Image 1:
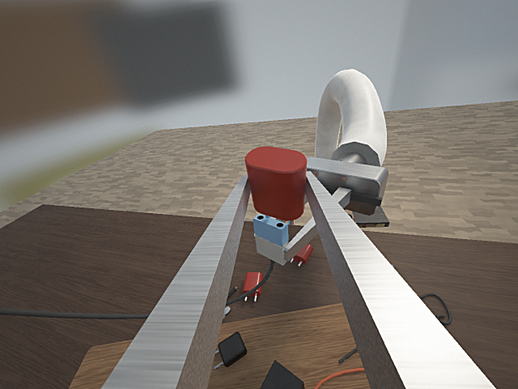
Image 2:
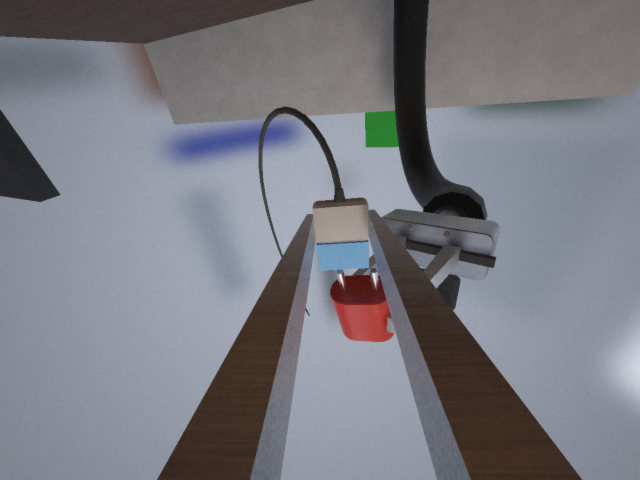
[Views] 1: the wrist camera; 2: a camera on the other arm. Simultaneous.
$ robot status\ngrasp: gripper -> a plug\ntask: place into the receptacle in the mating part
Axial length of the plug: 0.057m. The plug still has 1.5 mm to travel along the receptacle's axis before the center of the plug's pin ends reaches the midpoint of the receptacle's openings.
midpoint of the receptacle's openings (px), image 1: (269, 221)
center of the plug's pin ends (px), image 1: (279, 219)
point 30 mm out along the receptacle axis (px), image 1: (267, 186)
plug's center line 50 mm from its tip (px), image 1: (275, 167)
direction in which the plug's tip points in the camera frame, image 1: [0.12, 0.71, 0.69]
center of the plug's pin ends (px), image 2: (355, 270)
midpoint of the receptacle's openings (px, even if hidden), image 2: (343, 265)
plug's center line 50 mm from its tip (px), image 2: (366, 321)
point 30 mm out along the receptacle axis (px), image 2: (346, 306)
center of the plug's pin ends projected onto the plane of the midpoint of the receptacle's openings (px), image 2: (355, 268)
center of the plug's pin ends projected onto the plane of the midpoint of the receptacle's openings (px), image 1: (279, 221)

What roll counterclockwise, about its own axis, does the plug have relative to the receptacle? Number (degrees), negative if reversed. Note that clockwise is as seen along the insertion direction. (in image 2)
10

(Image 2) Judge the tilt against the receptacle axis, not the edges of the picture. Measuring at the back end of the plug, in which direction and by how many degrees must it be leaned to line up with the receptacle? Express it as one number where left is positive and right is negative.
+7°

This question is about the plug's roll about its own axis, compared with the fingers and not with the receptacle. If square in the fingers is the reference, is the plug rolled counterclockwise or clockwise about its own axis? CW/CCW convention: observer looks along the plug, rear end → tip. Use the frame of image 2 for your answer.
clockwise

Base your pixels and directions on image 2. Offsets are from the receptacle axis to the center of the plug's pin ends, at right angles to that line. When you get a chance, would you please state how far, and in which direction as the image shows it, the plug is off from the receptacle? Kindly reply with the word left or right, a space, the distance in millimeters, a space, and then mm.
right 6.8 mm

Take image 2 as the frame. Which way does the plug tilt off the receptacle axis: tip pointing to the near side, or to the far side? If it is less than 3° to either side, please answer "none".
near side
